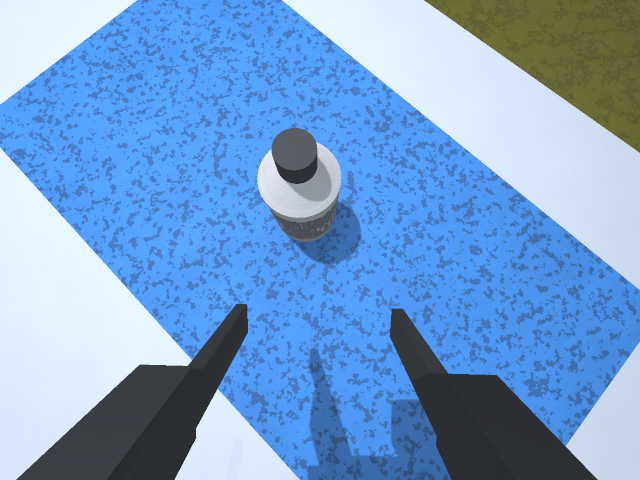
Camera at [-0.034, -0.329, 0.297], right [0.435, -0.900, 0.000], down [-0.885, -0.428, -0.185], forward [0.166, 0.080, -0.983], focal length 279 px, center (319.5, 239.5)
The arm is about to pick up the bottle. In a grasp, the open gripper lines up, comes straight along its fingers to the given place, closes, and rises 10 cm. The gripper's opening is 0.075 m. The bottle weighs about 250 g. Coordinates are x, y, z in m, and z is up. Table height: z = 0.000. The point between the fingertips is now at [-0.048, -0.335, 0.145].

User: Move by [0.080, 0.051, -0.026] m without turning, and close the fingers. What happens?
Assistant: It's held firmly, and lifts cleanly.

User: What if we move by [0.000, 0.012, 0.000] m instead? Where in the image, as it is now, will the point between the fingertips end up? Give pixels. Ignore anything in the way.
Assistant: [298, 310]

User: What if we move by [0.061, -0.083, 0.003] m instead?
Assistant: [510, 283]

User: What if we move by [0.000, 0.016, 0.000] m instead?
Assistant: [292, 307]

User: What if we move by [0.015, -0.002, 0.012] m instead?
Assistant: [335, 295]
